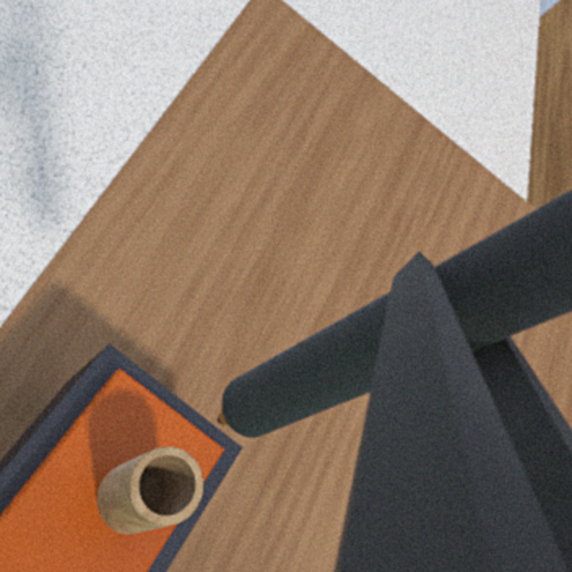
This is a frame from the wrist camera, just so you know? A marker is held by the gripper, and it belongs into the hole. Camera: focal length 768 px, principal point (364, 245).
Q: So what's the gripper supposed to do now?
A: Shift the marker 10.0 mm toward the bottom of the picture and 3.3 mm to the near side. Then slide it straight in.
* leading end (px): (219, 420)
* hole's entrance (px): (167, 485)
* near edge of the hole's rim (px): (140, 496)
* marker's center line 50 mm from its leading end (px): (324, 370)
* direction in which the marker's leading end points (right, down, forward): [-0.54, 0.37, 0.76]
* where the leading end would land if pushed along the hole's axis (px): (166, 445)
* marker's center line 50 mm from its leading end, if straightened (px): (323, 371)
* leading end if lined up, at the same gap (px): (222, 465)
